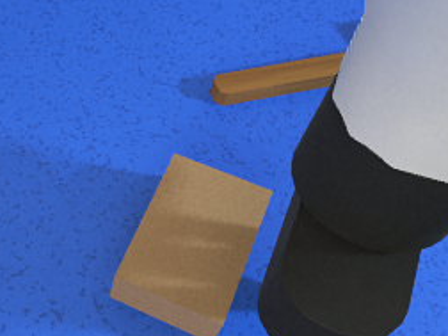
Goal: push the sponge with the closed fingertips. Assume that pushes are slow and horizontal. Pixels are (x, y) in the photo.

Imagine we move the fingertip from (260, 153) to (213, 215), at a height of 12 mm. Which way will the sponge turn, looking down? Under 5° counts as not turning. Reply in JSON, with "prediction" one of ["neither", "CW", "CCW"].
{"prediction": "neither"}

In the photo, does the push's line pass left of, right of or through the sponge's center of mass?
Through it

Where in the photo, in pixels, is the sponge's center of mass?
(191, 243)

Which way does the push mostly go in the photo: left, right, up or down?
down
